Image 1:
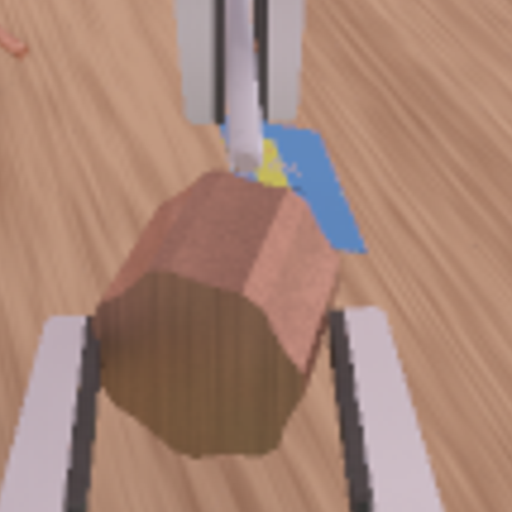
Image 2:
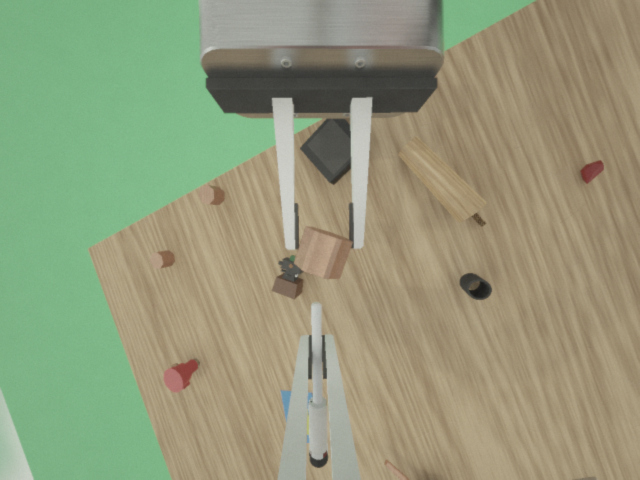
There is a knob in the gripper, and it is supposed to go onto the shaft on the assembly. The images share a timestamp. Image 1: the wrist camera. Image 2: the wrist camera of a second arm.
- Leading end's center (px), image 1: [245, 256]
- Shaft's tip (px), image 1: [246, 163]
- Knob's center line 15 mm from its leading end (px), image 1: [210, 331]
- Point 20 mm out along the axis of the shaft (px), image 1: [251, 256]
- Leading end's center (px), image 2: [317, 269]
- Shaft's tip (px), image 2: [316, 302]
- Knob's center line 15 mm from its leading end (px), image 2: [325, 244]
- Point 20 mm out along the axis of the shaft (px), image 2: [315, 267]
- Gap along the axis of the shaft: 18.6 mm
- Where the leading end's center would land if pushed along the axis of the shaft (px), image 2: [317, 302]
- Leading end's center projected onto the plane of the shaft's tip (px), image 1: [240, 169]

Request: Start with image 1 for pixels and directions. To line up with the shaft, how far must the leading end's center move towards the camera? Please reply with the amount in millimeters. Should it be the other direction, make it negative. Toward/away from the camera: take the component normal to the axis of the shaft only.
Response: 1.1

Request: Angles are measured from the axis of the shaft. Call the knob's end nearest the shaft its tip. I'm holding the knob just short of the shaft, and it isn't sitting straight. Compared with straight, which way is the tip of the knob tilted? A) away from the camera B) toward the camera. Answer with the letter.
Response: A

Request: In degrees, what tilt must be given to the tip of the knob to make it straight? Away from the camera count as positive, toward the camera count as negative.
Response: -5°

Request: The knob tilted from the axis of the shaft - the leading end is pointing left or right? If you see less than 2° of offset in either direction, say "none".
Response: Right

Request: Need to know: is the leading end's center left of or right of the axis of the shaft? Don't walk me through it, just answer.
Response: Left

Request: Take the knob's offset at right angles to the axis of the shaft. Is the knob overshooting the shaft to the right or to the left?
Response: left
